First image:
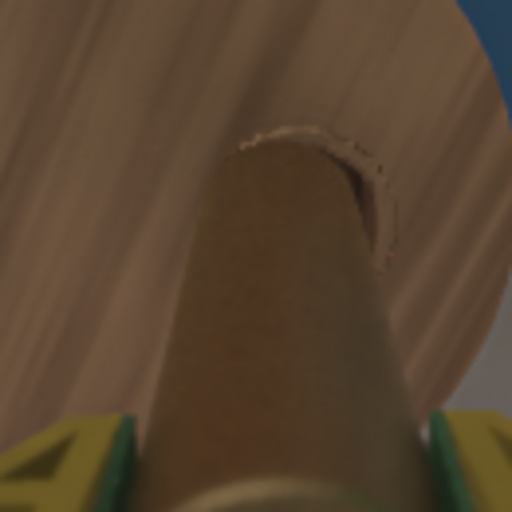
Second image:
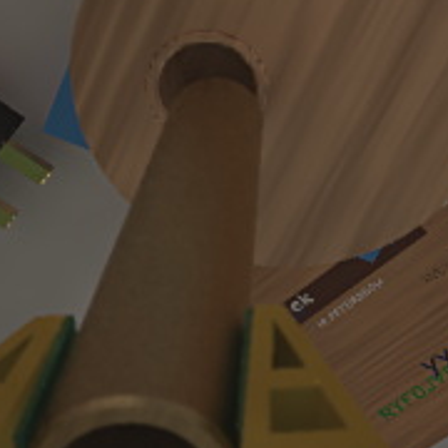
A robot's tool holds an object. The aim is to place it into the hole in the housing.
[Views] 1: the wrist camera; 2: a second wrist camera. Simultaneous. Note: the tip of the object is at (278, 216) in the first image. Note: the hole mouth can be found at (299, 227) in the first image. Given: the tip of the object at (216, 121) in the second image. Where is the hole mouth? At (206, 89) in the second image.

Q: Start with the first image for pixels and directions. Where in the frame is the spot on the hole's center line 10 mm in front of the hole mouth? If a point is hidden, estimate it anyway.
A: (302, 246)
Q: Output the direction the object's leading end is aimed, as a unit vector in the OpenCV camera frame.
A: [0.01, -0.33, 0.94]
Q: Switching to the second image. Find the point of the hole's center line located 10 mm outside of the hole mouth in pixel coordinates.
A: (201, 104)
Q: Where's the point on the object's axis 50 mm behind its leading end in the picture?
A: (189, 235)
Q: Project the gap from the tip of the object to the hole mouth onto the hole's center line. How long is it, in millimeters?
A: 10 mm
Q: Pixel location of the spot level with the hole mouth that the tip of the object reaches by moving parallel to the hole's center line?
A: (220, 106)
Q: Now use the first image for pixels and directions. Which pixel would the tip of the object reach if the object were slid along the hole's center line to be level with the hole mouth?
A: (277, 199)
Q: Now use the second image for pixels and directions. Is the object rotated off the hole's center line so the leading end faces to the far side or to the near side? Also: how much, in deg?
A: far side, 0.4°
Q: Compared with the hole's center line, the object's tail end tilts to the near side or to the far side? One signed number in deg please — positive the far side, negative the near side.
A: -0.4
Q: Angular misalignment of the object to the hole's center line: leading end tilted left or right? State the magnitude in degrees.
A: left, 1.1°
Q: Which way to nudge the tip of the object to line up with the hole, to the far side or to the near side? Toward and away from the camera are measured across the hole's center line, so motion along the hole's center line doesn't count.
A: near side
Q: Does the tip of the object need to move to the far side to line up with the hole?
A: no
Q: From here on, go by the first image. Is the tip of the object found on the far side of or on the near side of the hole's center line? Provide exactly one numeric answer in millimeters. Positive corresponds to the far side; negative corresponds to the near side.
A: -5
